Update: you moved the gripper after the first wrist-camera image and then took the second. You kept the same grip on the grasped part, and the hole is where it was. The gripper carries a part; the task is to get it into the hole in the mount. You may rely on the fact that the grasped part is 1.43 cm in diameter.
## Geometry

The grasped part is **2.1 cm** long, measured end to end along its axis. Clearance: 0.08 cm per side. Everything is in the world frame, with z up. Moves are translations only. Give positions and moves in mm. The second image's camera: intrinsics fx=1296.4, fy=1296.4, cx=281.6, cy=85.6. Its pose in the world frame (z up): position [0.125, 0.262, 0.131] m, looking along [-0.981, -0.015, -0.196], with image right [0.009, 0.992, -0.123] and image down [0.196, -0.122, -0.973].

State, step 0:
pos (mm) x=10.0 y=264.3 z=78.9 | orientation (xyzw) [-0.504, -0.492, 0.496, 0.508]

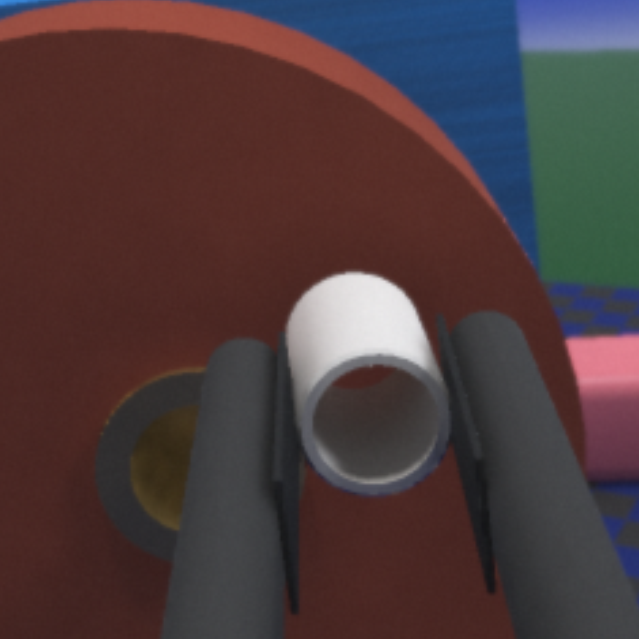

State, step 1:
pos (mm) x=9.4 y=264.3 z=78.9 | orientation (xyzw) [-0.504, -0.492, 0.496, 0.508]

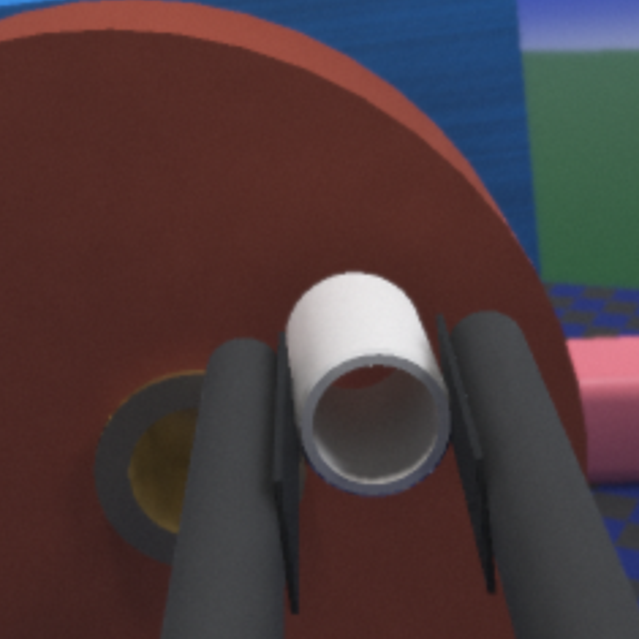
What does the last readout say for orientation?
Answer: [-0.504, -0.492, 0.496, 0.508]
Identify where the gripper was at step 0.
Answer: x=10.0 y=264.3 z=78.9
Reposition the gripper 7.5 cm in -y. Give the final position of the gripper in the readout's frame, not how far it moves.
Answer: x=9.4 y=189.3 z=78.9
